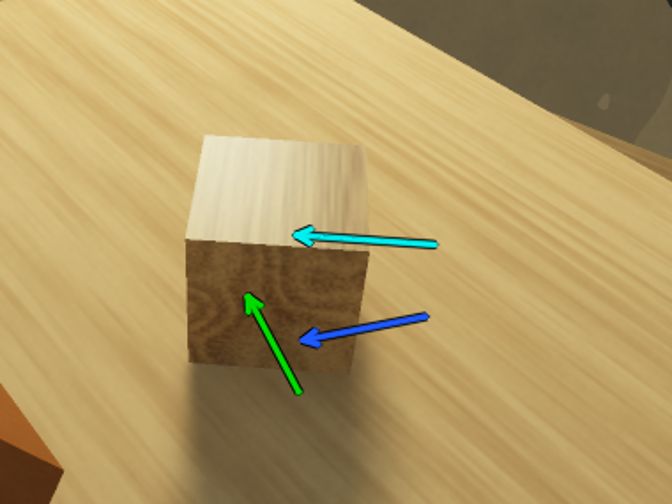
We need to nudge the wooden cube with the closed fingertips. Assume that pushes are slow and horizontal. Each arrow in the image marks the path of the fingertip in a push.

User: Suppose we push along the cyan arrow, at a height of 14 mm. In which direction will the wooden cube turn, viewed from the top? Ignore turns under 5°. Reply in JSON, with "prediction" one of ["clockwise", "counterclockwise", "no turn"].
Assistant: {"prediction": "counterclockwise"}
